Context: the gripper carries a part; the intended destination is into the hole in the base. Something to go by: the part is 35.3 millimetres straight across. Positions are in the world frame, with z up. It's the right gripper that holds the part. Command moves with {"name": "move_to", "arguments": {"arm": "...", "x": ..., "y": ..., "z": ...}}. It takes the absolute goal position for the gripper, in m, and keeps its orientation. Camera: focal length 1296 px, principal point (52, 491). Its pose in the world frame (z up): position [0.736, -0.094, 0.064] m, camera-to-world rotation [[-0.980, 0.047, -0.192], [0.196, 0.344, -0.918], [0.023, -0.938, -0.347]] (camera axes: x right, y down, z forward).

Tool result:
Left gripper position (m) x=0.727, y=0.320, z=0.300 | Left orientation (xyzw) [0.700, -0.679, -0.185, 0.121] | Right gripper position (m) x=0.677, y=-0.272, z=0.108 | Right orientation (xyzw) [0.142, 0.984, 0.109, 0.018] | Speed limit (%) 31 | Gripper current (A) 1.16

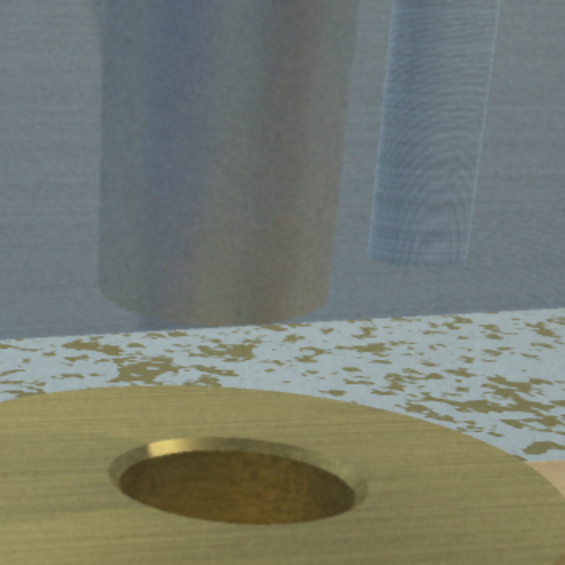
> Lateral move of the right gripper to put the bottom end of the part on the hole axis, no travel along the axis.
{"name": "move_to", "arguments": {"arm": "right", "x": 0.674, "y": -0.262, "z": 0.108}}
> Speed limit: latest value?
31%
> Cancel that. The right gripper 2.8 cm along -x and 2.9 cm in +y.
{"name": "move_to", "arguments": {"arm": "right", "x": 0.649, "y": -0.243, "z": 0.108}}
